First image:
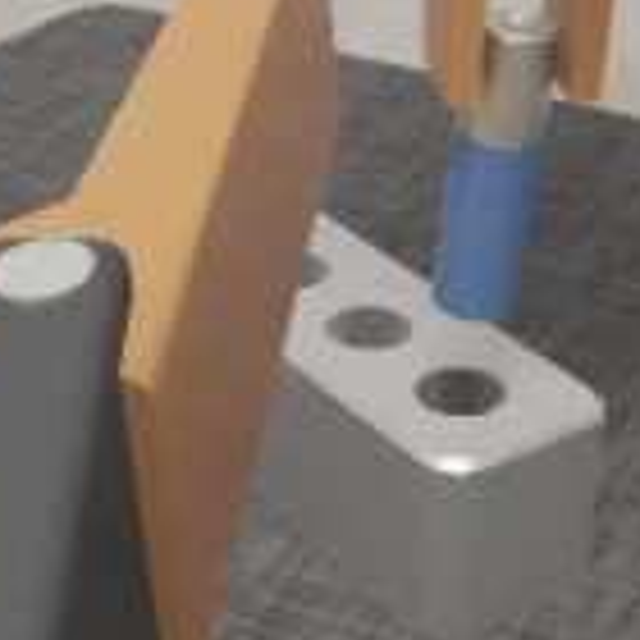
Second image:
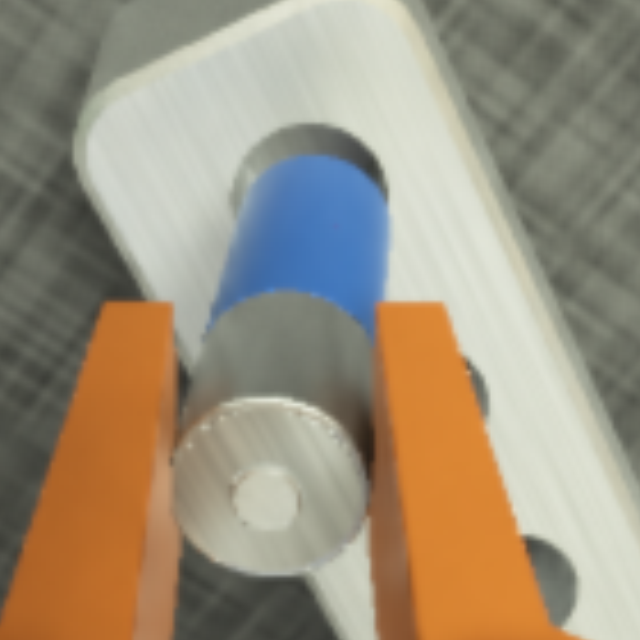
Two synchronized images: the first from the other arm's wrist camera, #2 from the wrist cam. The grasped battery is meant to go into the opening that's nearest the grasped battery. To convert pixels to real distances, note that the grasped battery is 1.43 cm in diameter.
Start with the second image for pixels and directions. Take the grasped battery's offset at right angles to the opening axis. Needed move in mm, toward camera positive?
-4.7 mm
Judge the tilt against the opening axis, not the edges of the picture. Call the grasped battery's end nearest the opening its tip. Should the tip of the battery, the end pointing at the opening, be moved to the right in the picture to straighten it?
No
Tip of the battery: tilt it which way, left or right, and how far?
5° to the left
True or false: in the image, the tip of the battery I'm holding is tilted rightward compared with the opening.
True
